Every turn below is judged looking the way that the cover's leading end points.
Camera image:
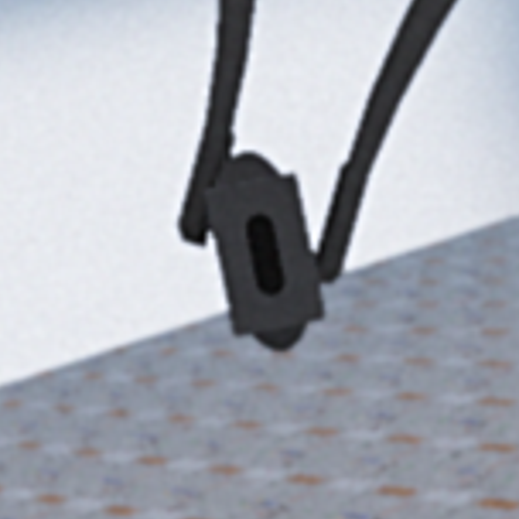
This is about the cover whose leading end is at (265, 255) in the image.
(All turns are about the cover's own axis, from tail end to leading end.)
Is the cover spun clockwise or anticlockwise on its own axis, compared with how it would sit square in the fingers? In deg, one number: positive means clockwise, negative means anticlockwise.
27
